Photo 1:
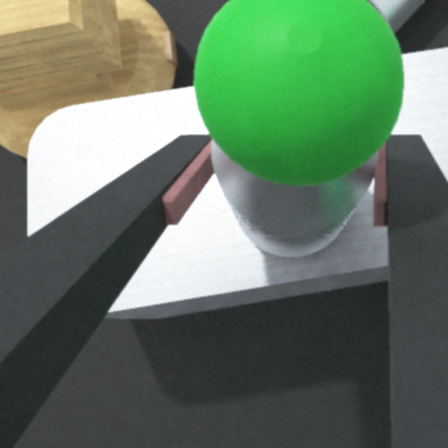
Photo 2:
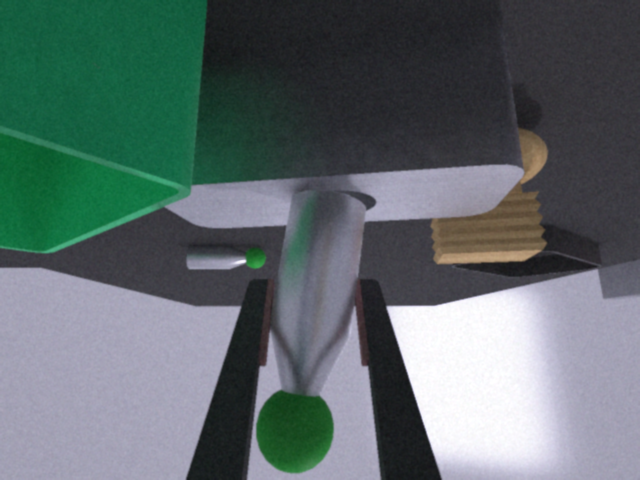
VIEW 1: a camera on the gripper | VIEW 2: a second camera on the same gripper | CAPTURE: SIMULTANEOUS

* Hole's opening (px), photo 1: [277, 168]
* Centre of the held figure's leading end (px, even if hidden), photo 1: [292, 198]
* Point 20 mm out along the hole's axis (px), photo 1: [260, 142]
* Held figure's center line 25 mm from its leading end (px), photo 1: [294, 171]
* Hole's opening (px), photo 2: [339, 204]
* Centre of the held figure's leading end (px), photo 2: [328, 204]
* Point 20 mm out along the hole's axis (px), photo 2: [340, 260]
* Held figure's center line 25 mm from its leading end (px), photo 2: [317, 279]
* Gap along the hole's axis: 2.5 mm
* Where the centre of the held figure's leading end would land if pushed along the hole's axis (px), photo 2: [328, 197]
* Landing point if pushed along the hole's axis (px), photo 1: [294, 200]
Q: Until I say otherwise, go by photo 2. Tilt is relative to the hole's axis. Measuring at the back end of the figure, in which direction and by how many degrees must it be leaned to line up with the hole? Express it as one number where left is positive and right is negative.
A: -9°
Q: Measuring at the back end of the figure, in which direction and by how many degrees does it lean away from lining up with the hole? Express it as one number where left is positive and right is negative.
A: +9°
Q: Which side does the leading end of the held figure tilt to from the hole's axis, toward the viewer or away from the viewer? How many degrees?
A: 1° away
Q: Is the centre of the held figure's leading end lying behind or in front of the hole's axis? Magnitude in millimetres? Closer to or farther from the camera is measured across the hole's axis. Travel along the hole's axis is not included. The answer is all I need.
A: 7.2 mm in front
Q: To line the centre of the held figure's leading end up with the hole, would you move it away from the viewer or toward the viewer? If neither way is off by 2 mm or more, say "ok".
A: Away
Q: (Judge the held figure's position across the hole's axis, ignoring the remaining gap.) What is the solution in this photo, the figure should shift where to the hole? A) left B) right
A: B
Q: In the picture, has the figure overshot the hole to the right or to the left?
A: It has overshot to the left.
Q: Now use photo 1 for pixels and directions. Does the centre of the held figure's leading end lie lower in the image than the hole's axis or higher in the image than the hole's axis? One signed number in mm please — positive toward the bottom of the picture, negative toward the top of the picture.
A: 7.0
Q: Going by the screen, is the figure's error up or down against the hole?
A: The error is down on the screen.
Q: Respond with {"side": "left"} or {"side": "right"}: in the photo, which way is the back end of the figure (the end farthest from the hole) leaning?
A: {"side": "right"}
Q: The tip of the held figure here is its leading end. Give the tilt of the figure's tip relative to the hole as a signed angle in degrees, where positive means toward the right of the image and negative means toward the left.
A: -9°
